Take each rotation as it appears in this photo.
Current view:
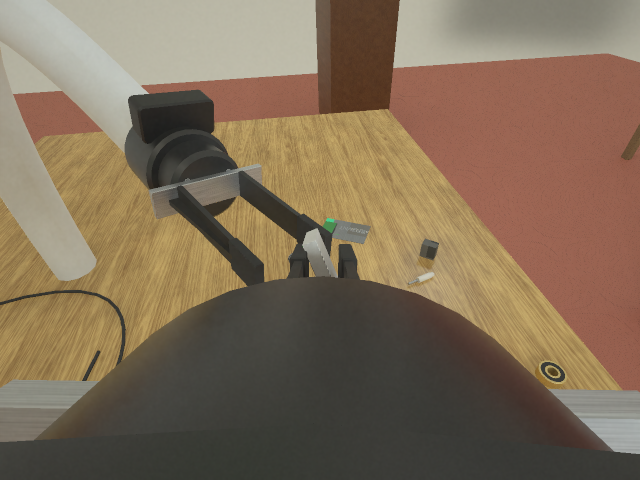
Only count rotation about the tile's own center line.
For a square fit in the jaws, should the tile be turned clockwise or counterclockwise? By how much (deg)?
Clockwise, 23°
